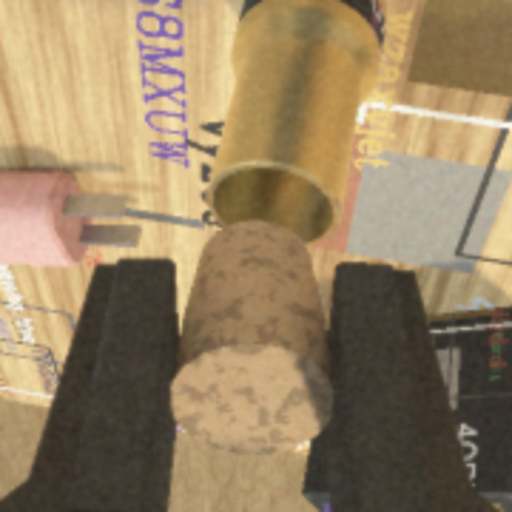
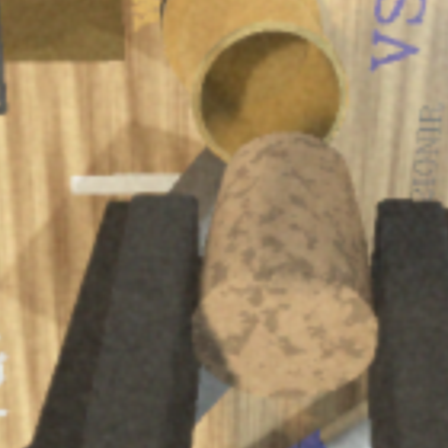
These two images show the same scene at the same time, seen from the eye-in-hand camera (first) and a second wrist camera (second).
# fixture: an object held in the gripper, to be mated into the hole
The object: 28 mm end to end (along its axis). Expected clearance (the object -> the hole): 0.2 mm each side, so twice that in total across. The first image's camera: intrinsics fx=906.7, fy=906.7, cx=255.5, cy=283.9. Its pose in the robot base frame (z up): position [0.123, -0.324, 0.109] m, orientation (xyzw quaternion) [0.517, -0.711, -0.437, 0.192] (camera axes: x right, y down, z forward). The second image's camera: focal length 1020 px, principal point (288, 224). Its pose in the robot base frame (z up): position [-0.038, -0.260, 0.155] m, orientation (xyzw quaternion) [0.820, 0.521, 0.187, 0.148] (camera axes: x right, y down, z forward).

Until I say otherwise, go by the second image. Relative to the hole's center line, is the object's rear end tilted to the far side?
yes
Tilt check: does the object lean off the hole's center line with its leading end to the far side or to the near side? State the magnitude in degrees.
near side, 11°
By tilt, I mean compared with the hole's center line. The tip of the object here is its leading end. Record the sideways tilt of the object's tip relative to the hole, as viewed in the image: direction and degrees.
Right, 14°
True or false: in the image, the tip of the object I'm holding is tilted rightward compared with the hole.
True
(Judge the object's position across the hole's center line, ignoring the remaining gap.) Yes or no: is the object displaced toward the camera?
No
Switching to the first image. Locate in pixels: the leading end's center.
(255, 265)
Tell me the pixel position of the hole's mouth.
(272, 209)
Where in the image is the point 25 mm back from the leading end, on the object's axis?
(252, 383)
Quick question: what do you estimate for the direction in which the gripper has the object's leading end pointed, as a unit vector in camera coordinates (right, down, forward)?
[0.01, -0.66, 0.75]
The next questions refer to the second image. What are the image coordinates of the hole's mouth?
(270, 100)
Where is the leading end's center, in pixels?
(287, 183)
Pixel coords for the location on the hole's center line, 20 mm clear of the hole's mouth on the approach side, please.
(291, 150)
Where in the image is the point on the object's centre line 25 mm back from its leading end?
(284, 316)
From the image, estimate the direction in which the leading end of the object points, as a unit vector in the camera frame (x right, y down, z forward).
[0.01, -0.66, 0.75]
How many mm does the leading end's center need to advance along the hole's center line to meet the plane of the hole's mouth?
16 mm
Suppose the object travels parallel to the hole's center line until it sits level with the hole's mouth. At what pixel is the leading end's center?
(271, 140)
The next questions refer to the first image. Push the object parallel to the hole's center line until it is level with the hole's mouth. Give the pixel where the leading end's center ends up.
(273, 185)
